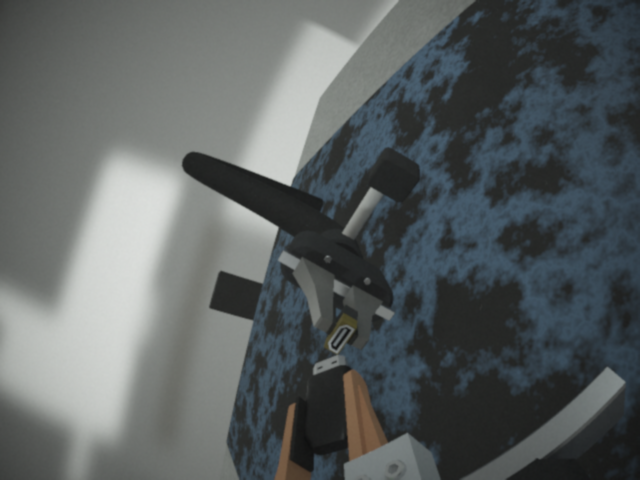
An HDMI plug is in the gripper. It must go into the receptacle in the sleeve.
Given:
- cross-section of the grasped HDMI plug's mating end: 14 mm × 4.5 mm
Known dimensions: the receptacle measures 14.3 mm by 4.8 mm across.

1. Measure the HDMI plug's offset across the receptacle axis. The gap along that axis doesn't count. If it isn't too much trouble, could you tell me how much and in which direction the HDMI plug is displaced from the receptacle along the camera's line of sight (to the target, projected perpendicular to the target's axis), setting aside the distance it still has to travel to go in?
2.4 mm toward the camera

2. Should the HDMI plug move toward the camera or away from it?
away

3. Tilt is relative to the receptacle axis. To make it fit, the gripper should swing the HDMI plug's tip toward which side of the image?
Right

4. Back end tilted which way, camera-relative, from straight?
Away from the camera.

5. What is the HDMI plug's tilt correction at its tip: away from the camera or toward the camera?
The tip needs 4° away from the camera.

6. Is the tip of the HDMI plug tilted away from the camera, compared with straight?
No

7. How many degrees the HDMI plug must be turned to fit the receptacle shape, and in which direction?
33° counterclockwise

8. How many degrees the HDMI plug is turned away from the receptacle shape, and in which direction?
33° clockwise

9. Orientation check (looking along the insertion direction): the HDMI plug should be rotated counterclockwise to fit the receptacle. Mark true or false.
True

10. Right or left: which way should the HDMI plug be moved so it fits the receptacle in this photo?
right
